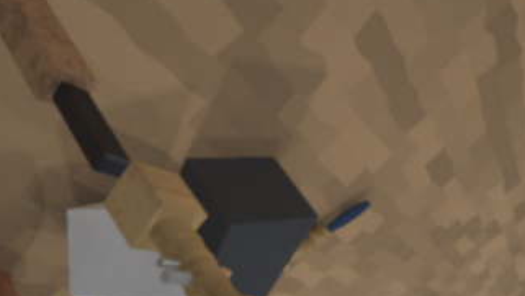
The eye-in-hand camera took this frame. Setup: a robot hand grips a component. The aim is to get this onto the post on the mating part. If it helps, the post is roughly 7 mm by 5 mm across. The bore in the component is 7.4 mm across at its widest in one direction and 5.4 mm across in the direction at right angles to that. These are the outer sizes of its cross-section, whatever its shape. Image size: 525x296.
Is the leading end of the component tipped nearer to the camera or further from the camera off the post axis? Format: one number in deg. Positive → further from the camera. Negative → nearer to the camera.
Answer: -3
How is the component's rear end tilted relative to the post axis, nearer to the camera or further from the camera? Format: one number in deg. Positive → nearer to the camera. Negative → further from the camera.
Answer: -3
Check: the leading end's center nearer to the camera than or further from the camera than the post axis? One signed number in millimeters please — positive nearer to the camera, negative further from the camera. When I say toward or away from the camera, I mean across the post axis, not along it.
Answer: 3
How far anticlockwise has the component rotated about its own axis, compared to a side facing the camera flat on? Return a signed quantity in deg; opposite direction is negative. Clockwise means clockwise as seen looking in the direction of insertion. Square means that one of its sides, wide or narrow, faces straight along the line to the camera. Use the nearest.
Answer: 30
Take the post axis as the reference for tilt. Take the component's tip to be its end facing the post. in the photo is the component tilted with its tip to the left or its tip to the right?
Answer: left
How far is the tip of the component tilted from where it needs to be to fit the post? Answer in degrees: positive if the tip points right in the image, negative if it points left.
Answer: -2°
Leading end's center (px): (141, 188)
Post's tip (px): (113, 168)
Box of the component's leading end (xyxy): [100, 159, 180, 214]
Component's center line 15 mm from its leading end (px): (177, 242)
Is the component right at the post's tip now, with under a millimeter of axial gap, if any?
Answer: No
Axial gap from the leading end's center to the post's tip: 11 mm
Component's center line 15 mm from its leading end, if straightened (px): (174, 242)
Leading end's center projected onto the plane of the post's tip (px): (118, 151)
